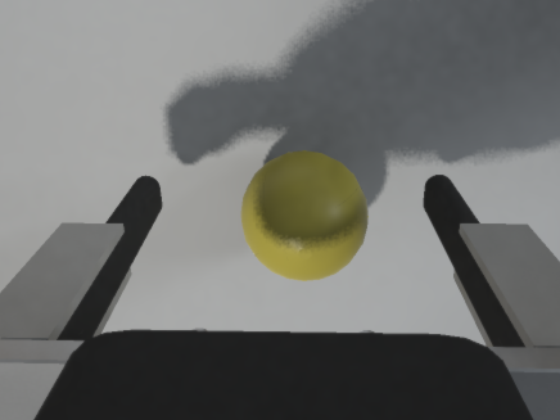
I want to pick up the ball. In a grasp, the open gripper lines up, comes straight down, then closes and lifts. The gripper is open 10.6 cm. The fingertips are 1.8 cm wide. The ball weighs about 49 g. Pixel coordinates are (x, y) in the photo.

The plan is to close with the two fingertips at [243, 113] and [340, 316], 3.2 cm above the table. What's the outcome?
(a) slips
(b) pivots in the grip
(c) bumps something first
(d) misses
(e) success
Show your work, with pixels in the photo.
Way in: clear.
The fingers overlap it by 2.2 cm from their tips.
Width at the pads: 5.1 cm
Once gripped, the pads press on it about 10° from head-on.
Weight: about 49 g
Center of mass: [304, 213], 0.4 cm horizontally from the middle of where it's gripped
The pads can hold that.
Answer: e
